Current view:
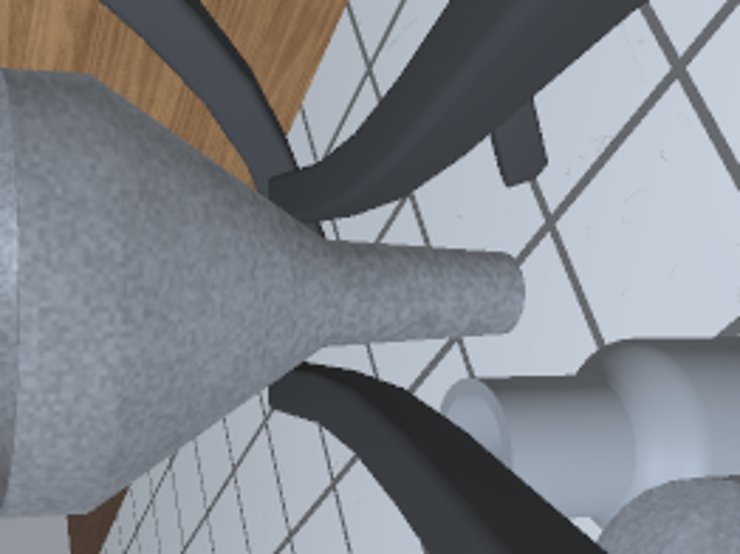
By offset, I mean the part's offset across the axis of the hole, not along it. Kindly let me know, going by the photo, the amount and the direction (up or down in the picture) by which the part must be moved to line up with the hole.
Down, 21.6 mm
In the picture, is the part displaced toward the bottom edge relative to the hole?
No
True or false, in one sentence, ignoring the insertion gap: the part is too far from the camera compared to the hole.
False, it is not too far from the camera.
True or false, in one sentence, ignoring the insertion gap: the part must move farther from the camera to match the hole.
True, it must move farther from the camera.
